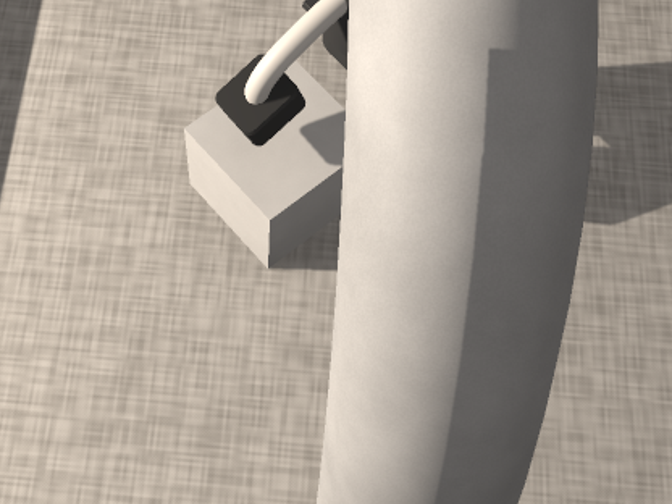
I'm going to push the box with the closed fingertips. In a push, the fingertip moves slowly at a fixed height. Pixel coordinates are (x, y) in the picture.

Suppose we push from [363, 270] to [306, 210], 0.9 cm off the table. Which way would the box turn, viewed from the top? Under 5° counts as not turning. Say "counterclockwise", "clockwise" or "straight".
straight
